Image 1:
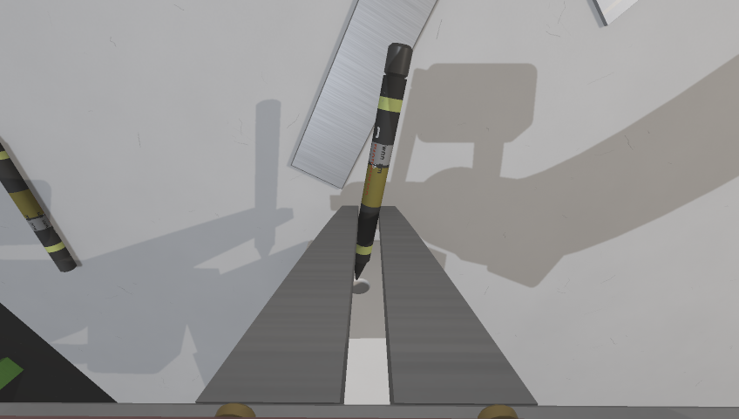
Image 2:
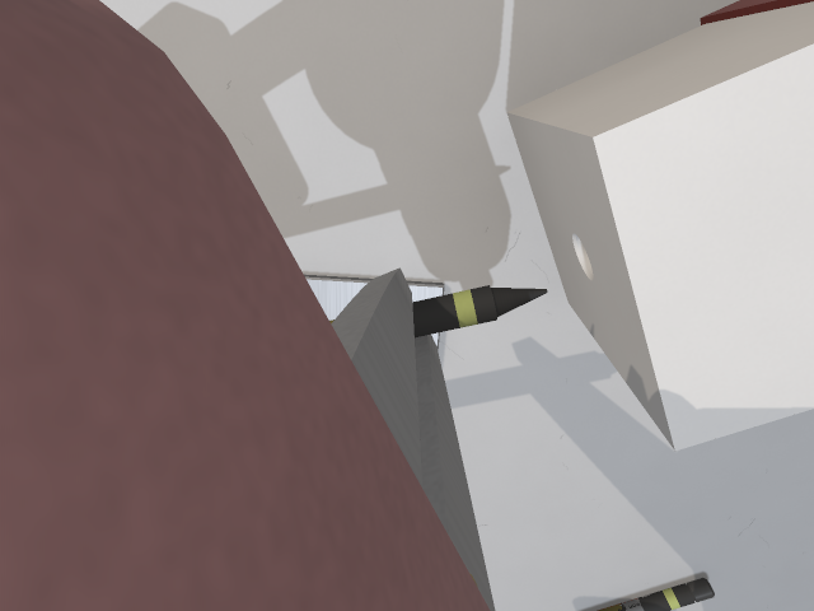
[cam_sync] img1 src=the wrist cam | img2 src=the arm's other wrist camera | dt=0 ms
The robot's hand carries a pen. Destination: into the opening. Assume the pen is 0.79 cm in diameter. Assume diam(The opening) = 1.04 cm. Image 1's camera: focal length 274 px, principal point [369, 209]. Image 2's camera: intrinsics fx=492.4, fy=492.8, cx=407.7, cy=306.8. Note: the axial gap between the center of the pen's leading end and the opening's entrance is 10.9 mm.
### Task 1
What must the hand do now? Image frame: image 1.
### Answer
Swing the pen's tail end 9 degrees to the left, pivoting on its leading end. Shift the pen 0.9 mm to the right and 8.6 mm away from the viewer. Then guide it straight in.
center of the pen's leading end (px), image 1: [356, 279]
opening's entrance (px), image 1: [358, 285]
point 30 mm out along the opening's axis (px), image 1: [358, 233]
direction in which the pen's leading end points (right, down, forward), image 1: [-0.17, 0.90, 0.41]
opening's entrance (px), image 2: [582, 257]
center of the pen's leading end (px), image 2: [547, 290]
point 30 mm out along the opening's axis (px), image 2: [460, 304]
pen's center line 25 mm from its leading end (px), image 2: [434, 315]
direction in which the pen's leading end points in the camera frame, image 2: [0.97, -0.21, -0.11]
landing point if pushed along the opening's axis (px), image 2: [596, 272]
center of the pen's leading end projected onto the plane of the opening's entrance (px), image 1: [356, 298]
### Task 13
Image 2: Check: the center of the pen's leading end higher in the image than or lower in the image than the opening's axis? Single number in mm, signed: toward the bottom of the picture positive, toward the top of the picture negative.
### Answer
4.2
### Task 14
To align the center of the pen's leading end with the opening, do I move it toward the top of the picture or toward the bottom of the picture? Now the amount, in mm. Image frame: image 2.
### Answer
up, 4.2 mm
